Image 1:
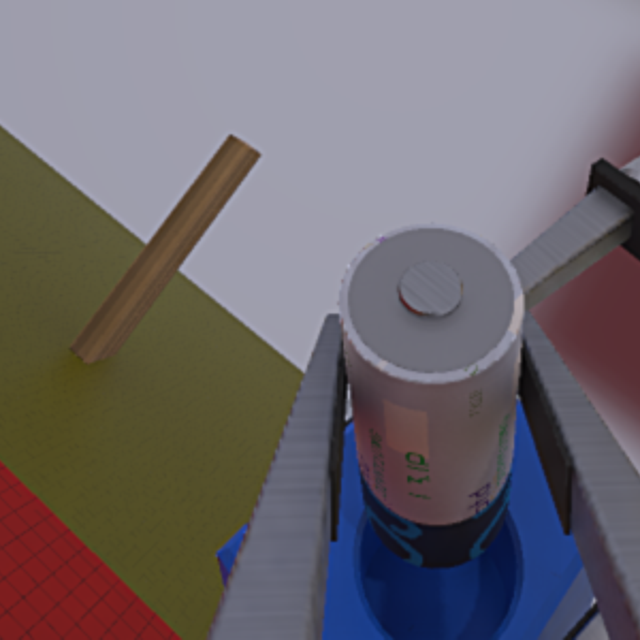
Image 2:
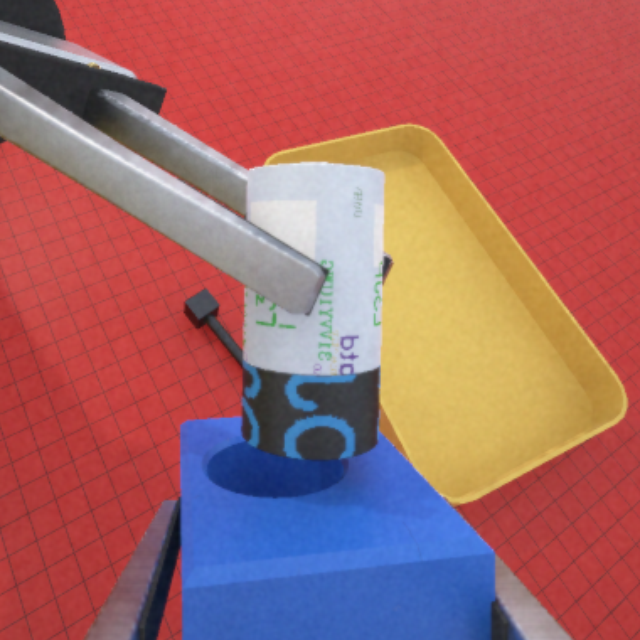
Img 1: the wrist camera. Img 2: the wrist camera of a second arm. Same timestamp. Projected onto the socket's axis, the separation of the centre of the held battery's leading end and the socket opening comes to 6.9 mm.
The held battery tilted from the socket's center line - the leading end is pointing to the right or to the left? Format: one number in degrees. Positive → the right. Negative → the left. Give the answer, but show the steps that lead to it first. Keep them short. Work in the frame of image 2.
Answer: Leading end at [309, 434]
50 mm back along its center line: [315, 172]
If it were straight, that would be at [309, 170]
The difference has a component of 6.8 px to the right
At about 5.29 px/mm, that's 6.8 / 5.29 = 1.3 mm
Its rear end leans asin(1.3 / 50) = 1° that way, so its leading end points to the left
=> -1
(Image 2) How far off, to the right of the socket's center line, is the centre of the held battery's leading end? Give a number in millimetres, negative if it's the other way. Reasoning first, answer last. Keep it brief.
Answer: Leading end at [309, 434], socket at [275, 460]
Gap along the axis ≈ 6.9 mm
Pushed straight in, it lands at [309, 470]
Its miss has a component of 34.4 px to the right
Scale that way ≈ 5.15 px/mm
Offset = 34.4 / 5.15 = 6.7 mm
=> 6.7
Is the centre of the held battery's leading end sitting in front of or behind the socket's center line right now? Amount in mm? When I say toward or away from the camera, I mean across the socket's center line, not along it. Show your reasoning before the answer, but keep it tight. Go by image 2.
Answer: Image 2: leading end at [309, 434], socket at [275, 460]
Image 1: leading end at [435, 481], socket at [438, 552]
Let g be the gap along the axis, d the offset away from image 2's camera, and s the offset to the right in image 2
s ≈ 6.7 mm
In image 2 it looks 4.5 mm out along the axis: 0.91 g + 0.41 d - 0.01 s = 4.5
In image 1 it looks 9.7 mm out along the axis: 0.38 g - 0.62 d + 0.69 s = 9.7
Solving: g = 6.8 mm, d = -4.0 mm
=> in front, 4.0 mm
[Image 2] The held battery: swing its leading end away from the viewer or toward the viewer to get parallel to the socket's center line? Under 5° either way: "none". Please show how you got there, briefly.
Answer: If it were straight, the held battery would be seen about 68° from end-on
It's seen about 71° from end-on
Its rear end leans 71 - 68 = 3° away from the viewer, so its leading end points toward the viewer
=> none
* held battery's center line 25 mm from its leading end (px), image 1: [433, 397]
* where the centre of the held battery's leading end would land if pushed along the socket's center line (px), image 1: [434, 501]
